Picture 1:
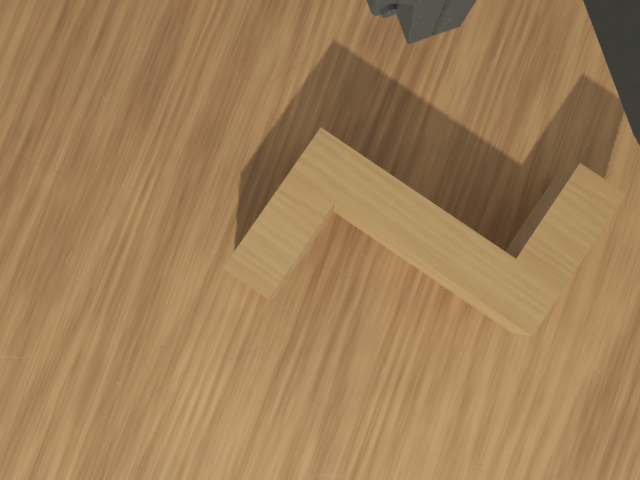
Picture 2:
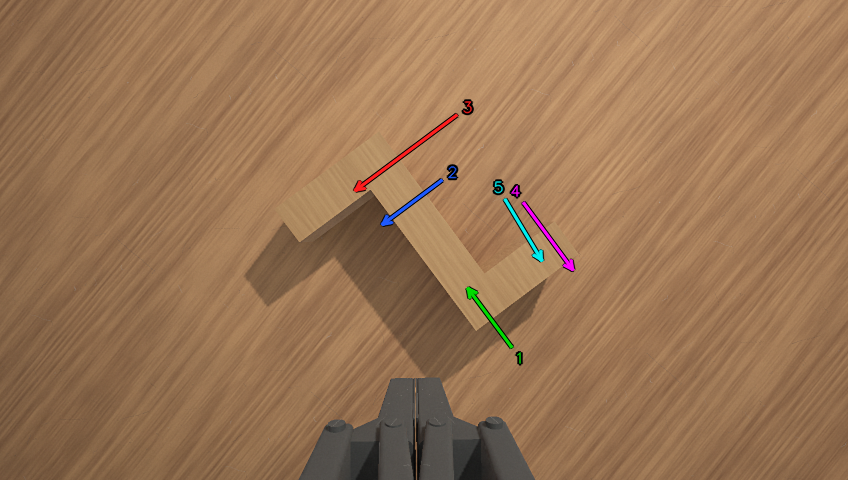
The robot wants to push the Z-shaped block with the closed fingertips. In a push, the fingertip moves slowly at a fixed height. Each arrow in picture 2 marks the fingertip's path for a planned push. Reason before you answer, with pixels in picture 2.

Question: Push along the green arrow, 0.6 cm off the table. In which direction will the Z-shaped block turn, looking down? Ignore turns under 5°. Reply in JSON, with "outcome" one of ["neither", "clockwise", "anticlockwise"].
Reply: Center of mass: [426, 231]
Path: [511, 346] to [468, 288]
The line of the push goes through the center of mass.
That leaves almost no lever to turn it.
Answer: {"outcome": "neither"}
